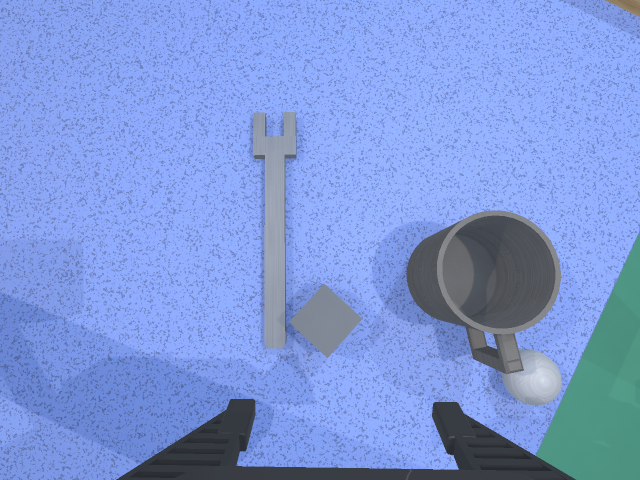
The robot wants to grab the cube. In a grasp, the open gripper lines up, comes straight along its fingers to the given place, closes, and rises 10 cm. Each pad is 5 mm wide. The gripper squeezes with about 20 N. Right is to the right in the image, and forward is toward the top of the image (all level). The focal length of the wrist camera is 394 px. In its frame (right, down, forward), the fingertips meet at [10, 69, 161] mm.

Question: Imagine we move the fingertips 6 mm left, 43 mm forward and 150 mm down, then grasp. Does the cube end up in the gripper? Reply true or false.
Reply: false

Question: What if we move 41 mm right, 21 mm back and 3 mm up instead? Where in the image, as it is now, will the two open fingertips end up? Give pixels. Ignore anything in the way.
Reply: [357, 464] and [539, 467]

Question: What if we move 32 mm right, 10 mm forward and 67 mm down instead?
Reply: [329, 354] and [453, 355]

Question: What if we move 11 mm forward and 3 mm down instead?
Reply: [257, 377] and [429, 380]
